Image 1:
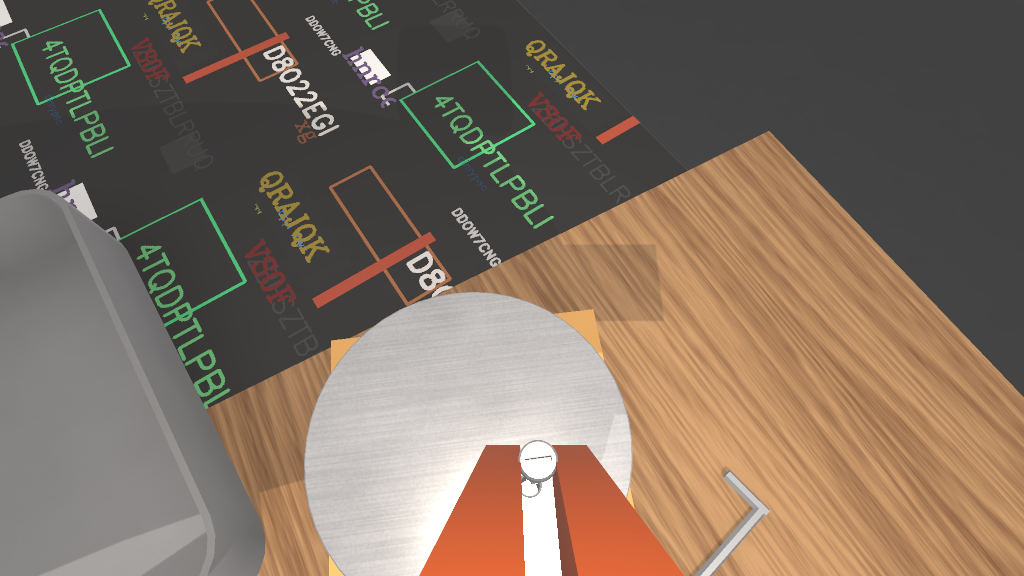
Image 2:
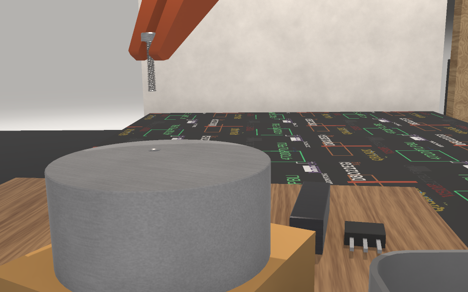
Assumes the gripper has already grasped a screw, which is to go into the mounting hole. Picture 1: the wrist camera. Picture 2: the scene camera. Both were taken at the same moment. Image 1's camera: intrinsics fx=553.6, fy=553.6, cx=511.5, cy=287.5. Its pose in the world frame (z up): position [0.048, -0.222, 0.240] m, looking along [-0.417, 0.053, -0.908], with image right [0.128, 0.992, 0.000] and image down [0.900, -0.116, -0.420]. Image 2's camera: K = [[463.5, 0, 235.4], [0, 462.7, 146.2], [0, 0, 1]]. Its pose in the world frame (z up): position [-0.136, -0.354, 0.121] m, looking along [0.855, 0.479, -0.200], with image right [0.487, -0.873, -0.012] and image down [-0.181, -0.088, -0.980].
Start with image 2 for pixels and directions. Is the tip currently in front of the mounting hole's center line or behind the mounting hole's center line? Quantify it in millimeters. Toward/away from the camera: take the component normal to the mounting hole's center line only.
0.3 mm behind
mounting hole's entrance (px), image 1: (529, 485)
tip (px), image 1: (533, 475)
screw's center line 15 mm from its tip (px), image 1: (536, 467)
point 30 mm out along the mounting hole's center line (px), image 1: (533, 472)
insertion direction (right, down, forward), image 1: [0.00, 0.42, 0.91]
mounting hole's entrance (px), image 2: (154, 149)
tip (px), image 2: (152, 91)
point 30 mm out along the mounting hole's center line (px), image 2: (151, 86)
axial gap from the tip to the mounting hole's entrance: 27.9 mm
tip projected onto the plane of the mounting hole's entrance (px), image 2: (154, 149)
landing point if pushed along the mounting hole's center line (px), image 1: (530, 486)
